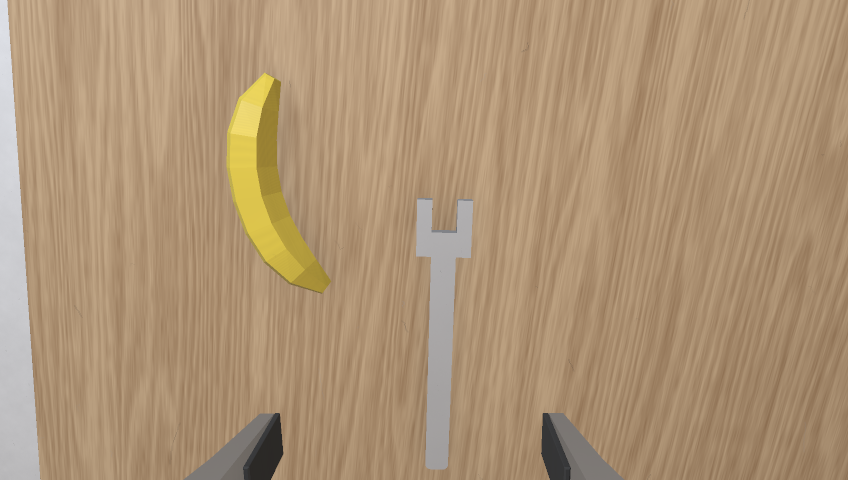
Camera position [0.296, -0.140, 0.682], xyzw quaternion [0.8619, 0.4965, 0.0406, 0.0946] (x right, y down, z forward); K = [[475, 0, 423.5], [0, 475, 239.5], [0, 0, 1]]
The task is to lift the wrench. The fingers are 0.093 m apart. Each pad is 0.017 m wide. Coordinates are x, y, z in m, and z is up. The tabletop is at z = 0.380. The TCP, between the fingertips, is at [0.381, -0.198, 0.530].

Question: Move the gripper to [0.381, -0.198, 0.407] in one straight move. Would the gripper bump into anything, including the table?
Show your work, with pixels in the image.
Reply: Path of the gripper's tip: [410, 433] to [421, 312]
Height above the table: 0.150 m to 0.027 m
Nothing is in the way.
Answer: No.
